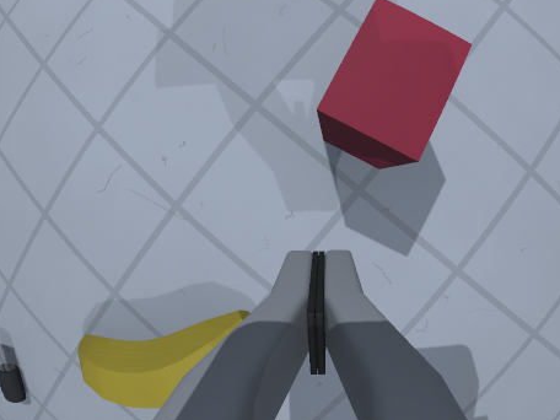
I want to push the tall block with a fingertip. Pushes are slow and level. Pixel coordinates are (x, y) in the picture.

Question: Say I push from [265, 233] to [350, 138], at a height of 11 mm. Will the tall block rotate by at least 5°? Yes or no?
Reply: No
